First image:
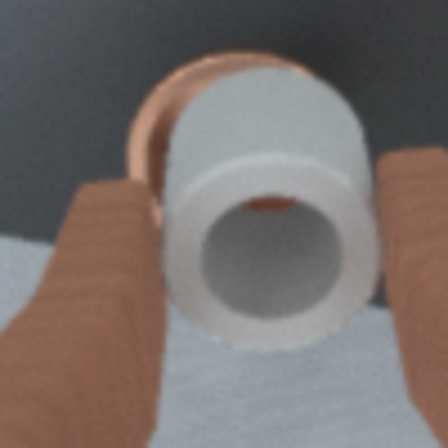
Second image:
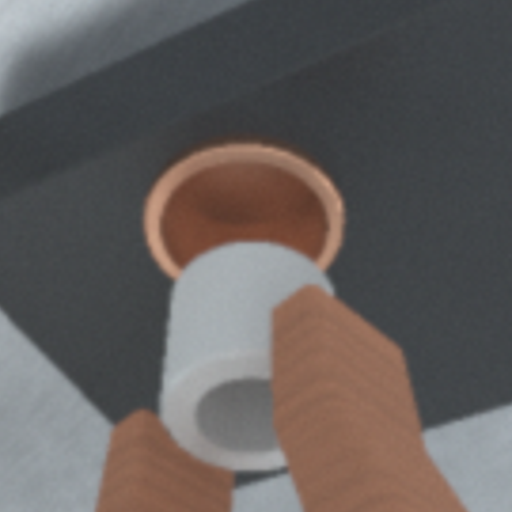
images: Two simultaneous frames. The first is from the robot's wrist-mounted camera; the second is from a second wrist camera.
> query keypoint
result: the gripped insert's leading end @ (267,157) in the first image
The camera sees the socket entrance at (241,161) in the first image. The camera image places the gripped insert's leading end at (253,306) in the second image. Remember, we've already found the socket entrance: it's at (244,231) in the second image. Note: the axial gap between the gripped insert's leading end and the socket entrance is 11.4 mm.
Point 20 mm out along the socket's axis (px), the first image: (243,228)
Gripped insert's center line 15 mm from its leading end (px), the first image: (269,214)
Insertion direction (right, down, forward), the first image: [-0.07, -0.28, 0.96]
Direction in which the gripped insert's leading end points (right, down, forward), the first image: [-0.06, -0.31, 0.95]
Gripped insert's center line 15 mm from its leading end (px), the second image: (252,370)
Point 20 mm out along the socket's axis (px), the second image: (244,312)
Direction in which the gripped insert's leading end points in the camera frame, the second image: [-0.02, -0.71, 0.71]
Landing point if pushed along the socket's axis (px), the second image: (252,261)
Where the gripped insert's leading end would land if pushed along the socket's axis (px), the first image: (264,123)
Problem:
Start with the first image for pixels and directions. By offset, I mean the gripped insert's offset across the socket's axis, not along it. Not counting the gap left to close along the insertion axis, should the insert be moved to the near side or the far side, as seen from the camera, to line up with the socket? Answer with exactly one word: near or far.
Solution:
far
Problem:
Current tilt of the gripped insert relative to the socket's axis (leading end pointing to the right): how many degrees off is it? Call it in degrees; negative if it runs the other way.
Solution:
1
